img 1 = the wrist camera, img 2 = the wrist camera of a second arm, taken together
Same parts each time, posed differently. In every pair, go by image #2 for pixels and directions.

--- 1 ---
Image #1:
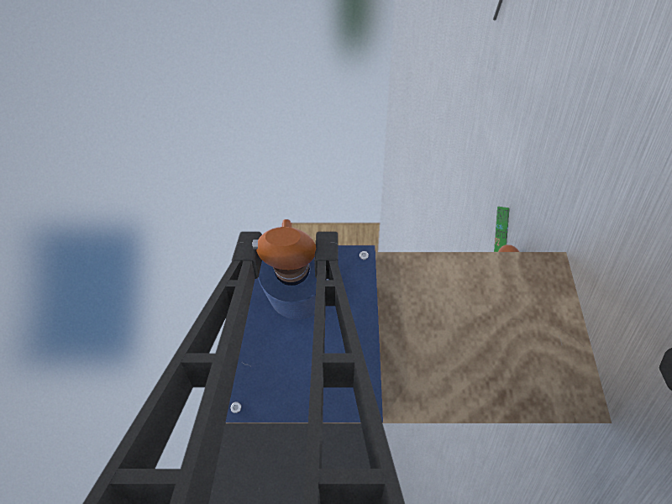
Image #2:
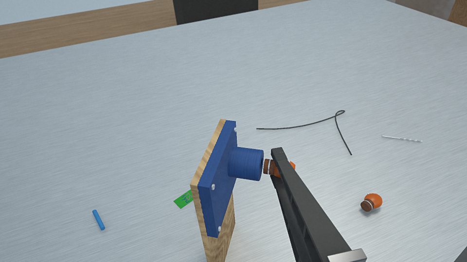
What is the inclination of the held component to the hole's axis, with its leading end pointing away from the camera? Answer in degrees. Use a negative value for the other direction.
0
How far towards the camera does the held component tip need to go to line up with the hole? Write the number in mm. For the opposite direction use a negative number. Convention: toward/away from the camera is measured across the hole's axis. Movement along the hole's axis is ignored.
-0.1

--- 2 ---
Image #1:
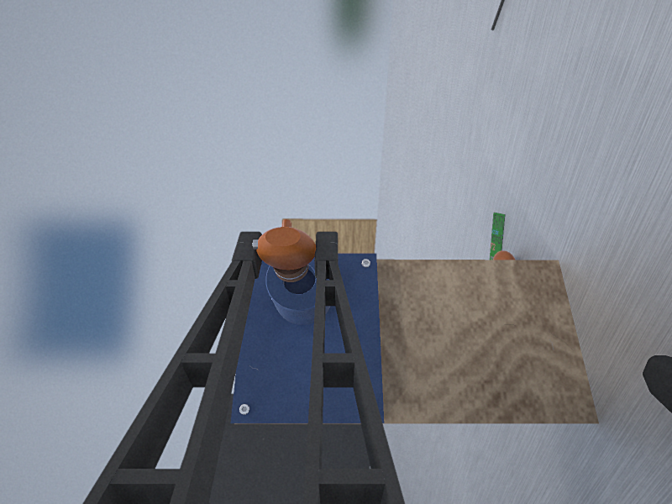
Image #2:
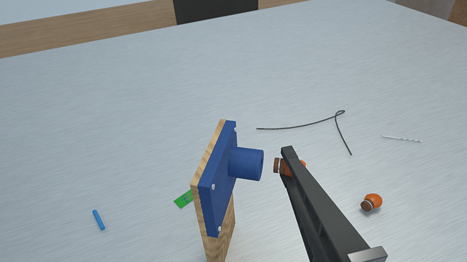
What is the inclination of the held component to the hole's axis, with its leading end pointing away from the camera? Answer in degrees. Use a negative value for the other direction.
0
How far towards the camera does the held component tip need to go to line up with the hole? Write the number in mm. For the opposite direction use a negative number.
-0.9
